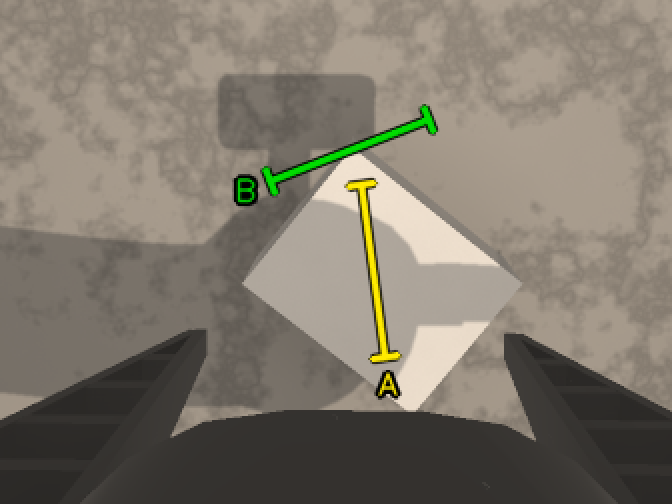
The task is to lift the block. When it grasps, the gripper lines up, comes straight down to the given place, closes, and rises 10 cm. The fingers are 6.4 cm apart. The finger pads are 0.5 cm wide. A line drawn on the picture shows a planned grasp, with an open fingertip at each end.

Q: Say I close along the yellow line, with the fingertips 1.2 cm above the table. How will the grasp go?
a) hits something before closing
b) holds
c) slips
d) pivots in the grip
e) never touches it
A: a
